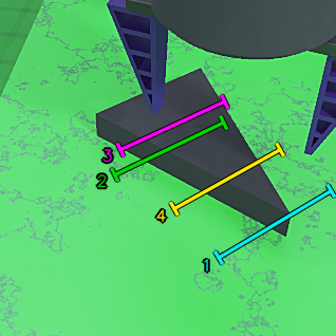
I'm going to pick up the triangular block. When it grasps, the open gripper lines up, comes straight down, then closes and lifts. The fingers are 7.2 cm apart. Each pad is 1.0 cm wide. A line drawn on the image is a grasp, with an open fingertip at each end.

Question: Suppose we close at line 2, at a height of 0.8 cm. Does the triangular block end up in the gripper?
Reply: No.
